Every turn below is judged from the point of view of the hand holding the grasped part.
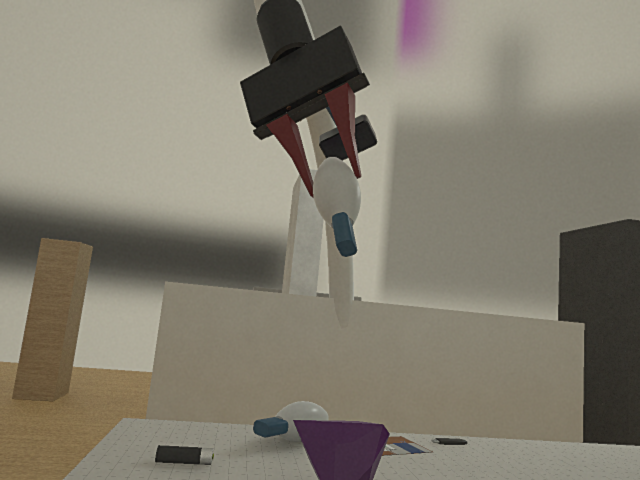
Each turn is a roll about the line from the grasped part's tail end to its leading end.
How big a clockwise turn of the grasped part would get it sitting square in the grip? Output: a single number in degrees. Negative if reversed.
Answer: 8.5

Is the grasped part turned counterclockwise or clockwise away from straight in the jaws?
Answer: counterclockwise
